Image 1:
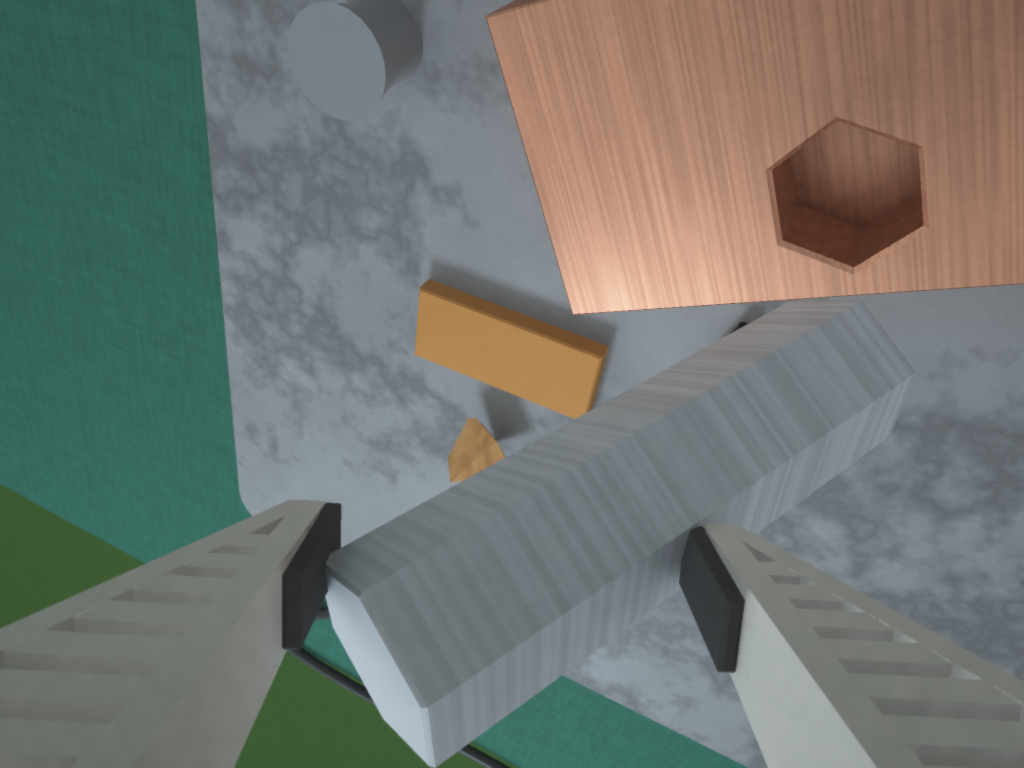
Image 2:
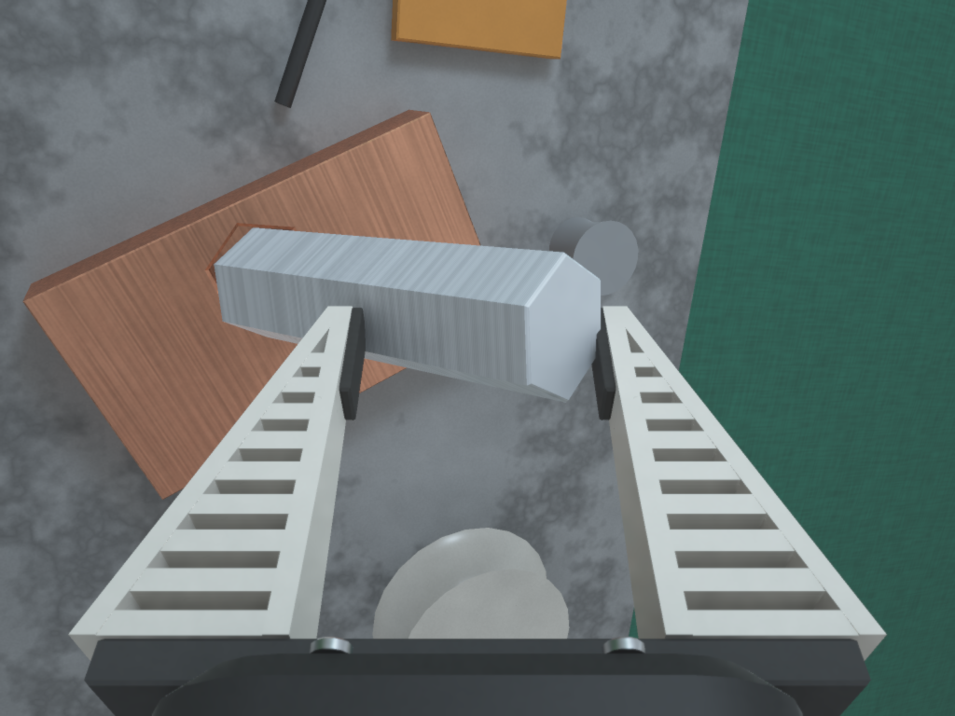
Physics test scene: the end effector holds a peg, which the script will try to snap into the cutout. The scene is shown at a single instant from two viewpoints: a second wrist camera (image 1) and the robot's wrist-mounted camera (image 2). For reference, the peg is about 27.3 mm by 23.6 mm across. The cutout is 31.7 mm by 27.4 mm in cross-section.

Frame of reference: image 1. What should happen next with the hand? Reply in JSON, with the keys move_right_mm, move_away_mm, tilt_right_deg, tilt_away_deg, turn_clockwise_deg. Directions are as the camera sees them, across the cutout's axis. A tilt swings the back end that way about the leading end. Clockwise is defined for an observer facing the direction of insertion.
{"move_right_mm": -6.6, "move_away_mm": -9.1, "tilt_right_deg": 28, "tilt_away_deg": -2, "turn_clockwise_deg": -21}
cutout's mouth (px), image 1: (845, 199)
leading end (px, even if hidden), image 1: (840, 366)
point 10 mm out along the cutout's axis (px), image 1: (839, 219)
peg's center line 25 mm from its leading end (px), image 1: (740, 430)
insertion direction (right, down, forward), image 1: [0.41, -0.55, 0.73]
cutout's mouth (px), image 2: (263, 273)
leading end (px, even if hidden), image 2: (259, 283)
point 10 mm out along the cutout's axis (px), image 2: (268, 280)
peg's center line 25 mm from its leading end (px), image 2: (326, 293)
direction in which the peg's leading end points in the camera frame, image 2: [-0.78, -0.15, 0.61]
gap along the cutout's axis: 46.7 mm
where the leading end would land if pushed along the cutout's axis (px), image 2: (236, 247)
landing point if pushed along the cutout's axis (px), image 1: (868, 245)

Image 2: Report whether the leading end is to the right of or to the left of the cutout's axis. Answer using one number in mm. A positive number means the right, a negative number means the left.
-7.1

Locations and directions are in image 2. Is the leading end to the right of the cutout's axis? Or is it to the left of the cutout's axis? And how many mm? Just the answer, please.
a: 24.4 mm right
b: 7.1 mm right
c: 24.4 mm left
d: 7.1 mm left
d
